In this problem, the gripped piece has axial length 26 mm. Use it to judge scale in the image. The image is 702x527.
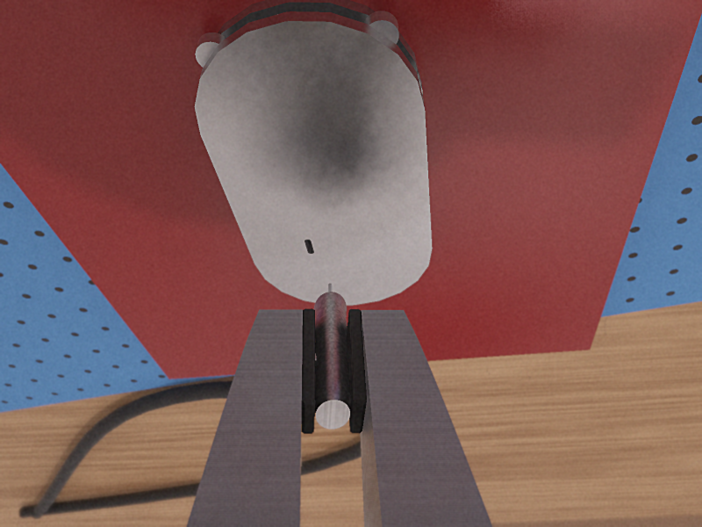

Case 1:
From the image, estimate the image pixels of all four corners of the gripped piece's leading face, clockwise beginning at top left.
(328, 283), (331, 283), (331, 295), (327, 295)

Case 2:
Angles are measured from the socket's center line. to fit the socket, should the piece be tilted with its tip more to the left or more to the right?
right

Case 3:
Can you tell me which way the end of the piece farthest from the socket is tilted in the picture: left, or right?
Right

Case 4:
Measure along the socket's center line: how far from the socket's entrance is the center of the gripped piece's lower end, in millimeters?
11 mm

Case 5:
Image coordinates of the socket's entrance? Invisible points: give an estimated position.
(309, 246)

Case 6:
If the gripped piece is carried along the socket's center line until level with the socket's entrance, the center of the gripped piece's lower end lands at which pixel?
(330, 244)

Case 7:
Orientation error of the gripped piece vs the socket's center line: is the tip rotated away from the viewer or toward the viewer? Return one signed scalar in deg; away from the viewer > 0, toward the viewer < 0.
5.3

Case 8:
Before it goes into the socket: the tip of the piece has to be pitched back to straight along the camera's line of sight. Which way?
Toward the lens

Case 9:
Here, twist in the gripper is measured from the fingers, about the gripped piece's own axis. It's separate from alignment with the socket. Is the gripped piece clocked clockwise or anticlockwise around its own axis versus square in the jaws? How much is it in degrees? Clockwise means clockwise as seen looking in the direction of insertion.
0.0 degrees

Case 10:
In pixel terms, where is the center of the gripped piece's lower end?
(329, 289)

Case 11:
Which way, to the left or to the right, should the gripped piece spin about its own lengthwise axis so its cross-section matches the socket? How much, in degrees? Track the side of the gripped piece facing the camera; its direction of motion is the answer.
left, 11.2 degrees

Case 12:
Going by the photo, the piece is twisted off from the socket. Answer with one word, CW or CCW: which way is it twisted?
CW

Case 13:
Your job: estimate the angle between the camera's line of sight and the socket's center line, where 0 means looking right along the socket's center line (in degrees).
51.0 degrees

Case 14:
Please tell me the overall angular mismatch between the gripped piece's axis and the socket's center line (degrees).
5.6 degrees
